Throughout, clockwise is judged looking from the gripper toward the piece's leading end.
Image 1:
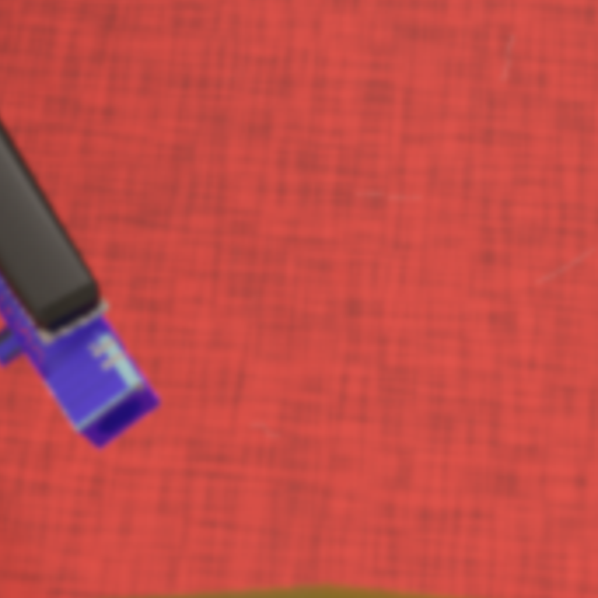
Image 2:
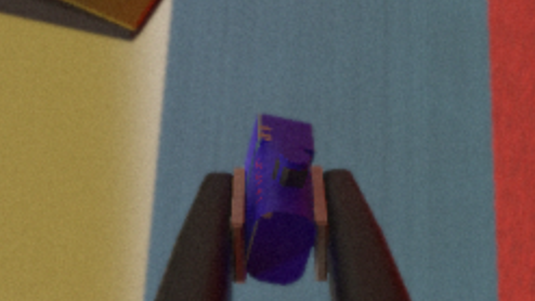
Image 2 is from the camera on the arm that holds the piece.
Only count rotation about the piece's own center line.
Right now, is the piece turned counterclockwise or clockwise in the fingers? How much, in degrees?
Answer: clockwise, 15°
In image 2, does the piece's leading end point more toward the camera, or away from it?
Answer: away
